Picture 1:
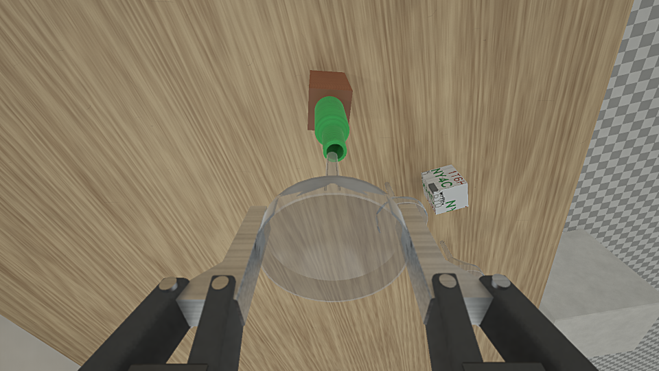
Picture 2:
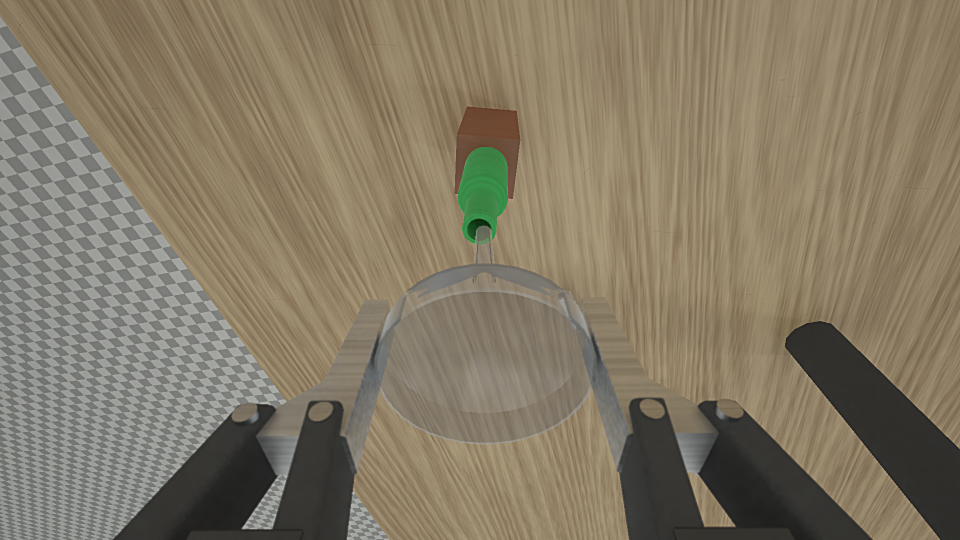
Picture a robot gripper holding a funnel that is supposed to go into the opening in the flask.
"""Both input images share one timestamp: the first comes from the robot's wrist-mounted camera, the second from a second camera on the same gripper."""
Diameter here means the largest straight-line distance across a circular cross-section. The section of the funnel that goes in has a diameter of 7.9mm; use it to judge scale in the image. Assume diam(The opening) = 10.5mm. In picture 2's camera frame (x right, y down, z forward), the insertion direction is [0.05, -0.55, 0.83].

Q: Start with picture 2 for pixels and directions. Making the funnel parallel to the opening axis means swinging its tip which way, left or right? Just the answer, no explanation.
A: right
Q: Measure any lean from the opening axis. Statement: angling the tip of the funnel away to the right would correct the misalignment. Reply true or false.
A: true
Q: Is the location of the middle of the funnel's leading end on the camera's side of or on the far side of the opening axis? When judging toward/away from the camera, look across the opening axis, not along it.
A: camera's side
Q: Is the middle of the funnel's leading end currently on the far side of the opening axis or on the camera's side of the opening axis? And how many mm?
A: camera's side, 1.2 mm
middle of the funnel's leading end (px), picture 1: (332, 156)
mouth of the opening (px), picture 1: (335, 151)
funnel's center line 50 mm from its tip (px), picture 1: (332, 209)
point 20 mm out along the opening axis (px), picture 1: (337, 168)
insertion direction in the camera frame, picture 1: [-0.04, -0.54, 0.84]
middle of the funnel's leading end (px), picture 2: (483, 232)
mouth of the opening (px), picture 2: (479, 229)
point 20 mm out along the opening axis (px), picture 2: (476, 254)
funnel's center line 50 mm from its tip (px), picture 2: (484, 309)
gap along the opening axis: 4.1 mm
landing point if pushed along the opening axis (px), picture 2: (484, 227)
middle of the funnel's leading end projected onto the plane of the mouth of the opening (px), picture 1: (331, 153)
